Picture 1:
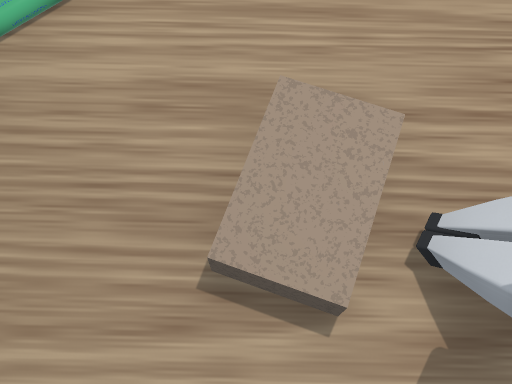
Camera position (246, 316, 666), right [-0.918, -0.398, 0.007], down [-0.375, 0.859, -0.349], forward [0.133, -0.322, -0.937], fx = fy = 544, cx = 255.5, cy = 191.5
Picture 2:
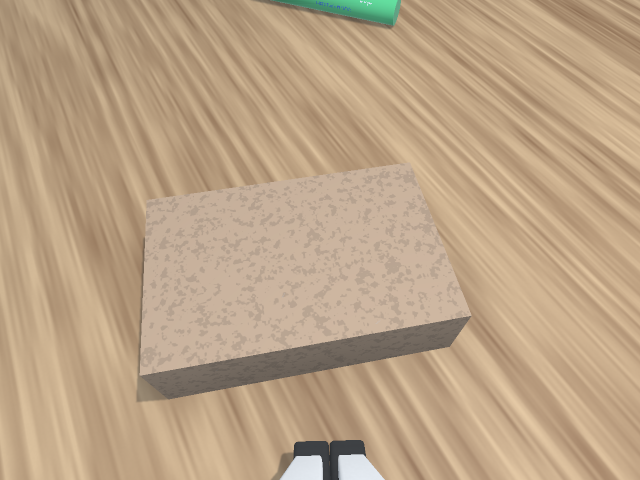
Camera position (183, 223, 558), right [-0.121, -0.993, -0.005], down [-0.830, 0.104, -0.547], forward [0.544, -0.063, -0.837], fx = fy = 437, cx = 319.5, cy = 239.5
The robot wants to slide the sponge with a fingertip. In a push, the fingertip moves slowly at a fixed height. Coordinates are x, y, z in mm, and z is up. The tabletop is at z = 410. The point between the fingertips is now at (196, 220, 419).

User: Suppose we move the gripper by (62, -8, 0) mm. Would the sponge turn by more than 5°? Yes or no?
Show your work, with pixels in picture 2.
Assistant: The push goes from (329, 467) to (328, 274).
In picture 2, it goes mostly up.
The center of mass is at (297, 272). Projected to the push's height, it's at (297, 279).
The push's line passes right of the center of mass.
Pushing up, right of the center of mass, turns it counterclockwise.
Answer: Yes
